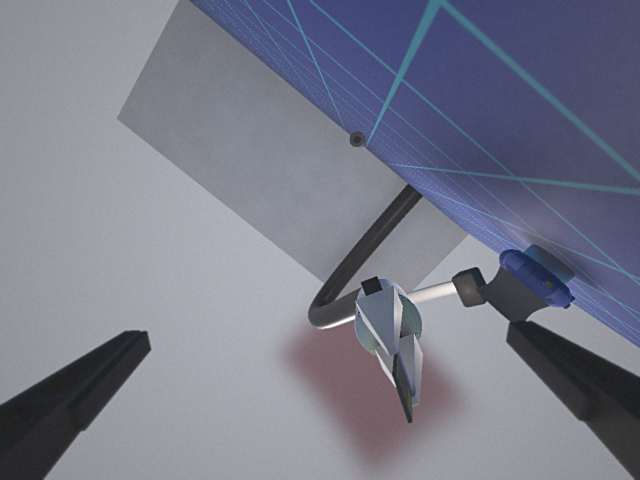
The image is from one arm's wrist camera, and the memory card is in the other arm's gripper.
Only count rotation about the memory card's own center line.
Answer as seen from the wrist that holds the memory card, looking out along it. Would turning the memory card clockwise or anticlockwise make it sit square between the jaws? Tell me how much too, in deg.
clockwise, 4°
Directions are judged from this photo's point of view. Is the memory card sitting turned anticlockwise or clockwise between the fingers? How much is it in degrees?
clockwise, 4°
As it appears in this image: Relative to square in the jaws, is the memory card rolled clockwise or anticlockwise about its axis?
clockwise
